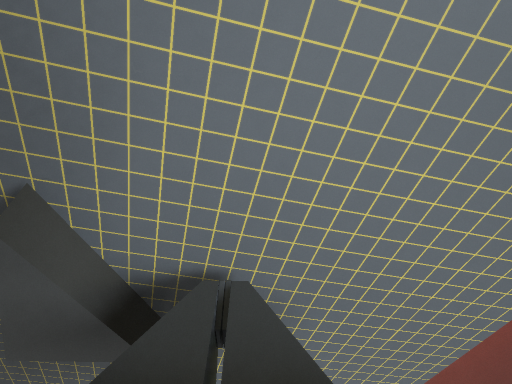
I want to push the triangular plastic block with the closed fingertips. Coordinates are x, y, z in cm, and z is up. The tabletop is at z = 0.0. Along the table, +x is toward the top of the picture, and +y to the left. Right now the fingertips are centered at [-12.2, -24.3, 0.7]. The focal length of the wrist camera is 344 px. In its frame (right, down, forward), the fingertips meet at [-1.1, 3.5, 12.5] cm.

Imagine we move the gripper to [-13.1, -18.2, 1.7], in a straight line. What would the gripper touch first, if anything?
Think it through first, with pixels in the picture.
Path of the gripper's tip: [226, 289] to [56, 325]
Height above the table: 0.7 cm to 1.7 cm
After 2.8 cm, a finger hits the triangular plastic block at [117, 335].
Answer: The triangular plastic block
